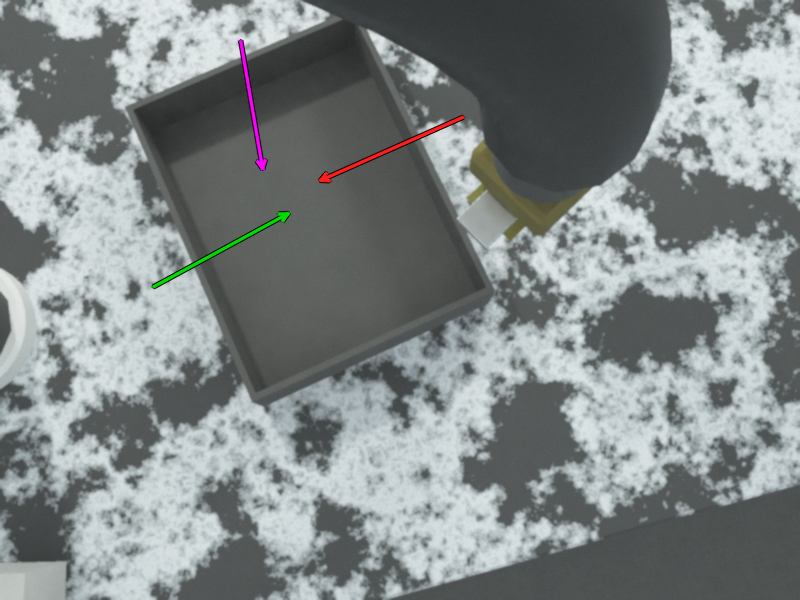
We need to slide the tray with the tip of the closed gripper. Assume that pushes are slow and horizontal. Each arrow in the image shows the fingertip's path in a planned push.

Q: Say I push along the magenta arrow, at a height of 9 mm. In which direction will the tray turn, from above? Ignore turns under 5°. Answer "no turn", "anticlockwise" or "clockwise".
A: anticlockwise
